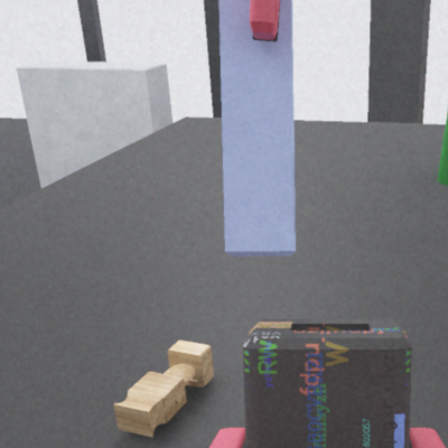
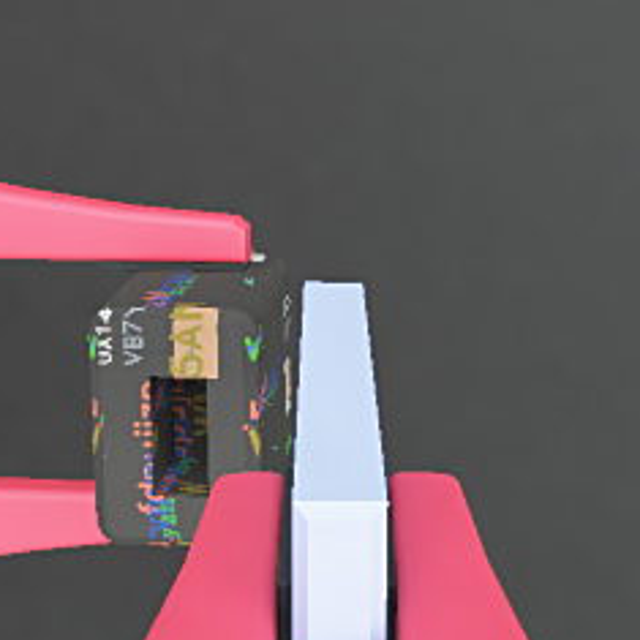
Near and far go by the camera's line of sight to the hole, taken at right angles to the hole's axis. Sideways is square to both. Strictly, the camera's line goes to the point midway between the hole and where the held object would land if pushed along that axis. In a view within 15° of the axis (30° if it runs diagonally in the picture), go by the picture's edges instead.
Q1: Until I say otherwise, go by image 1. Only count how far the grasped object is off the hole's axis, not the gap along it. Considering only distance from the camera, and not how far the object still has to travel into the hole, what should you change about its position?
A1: Move it closer to the camera

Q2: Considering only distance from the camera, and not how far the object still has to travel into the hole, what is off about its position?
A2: It is too far from the camera

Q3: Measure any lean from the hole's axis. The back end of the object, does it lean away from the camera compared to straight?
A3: Yes

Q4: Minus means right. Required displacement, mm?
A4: -14.6 mm
